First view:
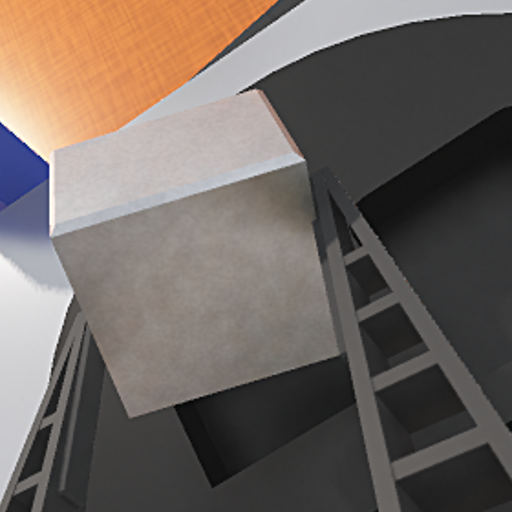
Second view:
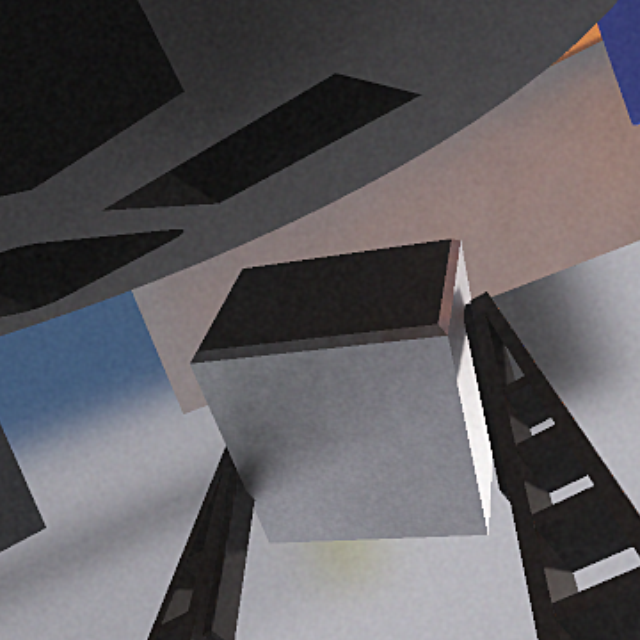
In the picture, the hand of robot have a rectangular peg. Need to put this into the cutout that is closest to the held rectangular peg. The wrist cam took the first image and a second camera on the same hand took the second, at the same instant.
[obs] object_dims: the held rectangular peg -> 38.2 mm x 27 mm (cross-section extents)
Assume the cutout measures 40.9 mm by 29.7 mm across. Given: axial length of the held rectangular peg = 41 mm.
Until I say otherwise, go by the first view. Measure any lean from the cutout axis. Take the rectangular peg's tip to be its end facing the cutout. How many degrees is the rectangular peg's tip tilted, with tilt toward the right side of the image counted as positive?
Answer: -4.9°

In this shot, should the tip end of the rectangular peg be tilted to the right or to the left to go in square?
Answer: It should be tilted to the right.

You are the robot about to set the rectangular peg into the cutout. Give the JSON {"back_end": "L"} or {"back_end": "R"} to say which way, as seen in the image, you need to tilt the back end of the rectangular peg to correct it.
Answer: {"back_end": "L"}

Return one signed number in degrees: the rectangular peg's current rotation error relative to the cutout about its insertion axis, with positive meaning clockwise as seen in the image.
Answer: 7.2

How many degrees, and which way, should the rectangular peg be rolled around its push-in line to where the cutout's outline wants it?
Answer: 7.2° counterclockwise.

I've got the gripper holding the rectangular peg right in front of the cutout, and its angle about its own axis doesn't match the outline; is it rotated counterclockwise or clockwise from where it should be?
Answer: It's rotated 7.2° clockwise from where it should be.

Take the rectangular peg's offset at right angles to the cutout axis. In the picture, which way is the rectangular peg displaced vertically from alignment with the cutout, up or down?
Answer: Up

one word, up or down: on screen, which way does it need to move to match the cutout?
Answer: down

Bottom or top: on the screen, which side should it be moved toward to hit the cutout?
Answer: bottom

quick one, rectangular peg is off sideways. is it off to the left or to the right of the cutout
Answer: to the left

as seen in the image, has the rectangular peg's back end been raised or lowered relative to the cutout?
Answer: it's been raised.

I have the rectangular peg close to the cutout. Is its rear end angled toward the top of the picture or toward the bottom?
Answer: Top

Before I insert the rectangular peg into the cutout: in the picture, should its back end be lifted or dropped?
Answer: Dropped
